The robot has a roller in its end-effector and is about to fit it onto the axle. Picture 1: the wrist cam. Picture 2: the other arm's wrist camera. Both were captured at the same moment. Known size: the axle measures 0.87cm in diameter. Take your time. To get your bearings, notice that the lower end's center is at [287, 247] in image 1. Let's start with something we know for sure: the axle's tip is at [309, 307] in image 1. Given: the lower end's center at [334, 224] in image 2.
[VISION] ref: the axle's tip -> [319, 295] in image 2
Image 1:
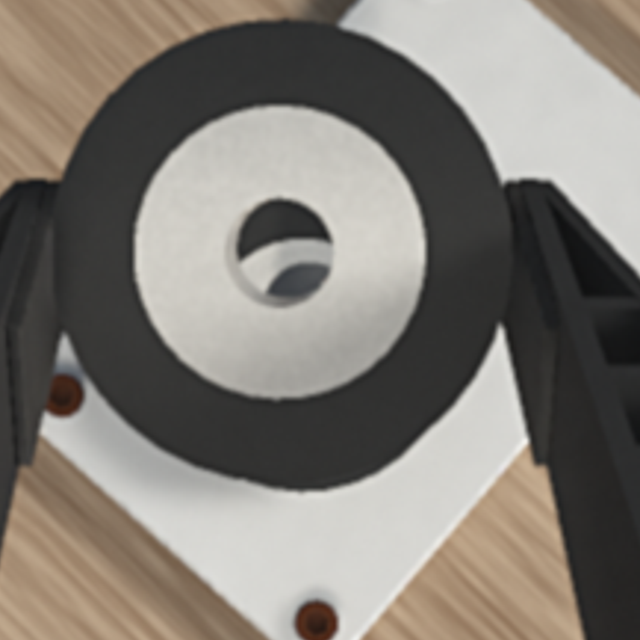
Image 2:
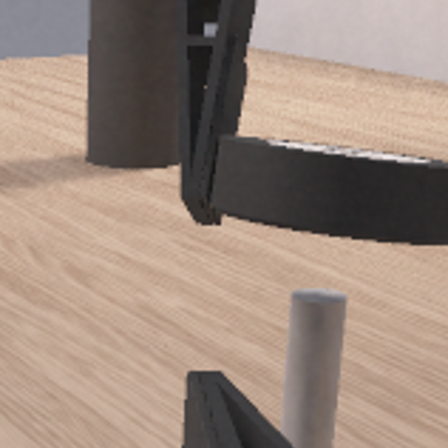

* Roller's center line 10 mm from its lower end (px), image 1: [279, 252]
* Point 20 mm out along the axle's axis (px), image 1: [312, 291]
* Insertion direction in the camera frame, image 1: [0.00, 0.10, 1.00]
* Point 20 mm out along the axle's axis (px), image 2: [330, 167]
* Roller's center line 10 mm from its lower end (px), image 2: [346, 157]
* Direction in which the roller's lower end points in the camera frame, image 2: [-0.11, 0.96, 0.27]
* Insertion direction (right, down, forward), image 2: [0.00, 0.93, 0.37]
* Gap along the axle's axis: 12 mm
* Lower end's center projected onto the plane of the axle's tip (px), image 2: [327, 304]
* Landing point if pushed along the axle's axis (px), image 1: [287, 260]
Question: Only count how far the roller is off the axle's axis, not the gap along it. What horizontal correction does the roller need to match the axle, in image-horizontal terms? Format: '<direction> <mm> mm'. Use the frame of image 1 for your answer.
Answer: right 2 mm
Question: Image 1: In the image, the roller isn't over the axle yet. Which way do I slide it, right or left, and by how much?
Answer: Right, 2 mm
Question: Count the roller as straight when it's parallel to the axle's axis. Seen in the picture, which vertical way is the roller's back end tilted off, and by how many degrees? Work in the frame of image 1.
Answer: Down, 8°
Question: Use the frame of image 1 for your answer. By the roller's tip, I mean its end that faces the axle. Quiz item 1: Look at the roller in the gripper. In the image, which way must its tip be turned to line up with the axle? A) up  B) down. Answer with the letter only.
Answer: B
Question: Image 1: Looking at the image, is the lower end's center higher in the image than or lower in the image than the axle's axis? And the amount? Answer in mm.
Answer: Higher, 4 mm
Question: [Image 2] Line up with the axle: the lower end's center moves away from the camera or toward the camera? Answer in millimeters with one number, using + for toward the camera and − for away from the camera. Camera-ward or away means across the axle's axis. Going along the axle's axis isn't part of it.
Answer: -5
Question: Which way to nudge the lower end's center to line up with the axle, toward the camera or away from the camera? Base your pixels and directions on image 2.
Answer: Away
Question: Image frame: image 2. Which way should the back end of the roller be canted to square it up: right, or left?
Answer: It should be canted left.
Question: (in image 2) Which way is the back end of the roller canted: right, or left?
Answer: It's canted right.
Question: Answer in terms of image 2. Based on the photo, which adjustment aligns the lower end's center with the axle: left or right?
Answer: Left
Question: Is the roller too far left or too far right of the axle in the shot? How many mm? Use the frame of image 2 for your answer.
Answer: Right, 1 mm
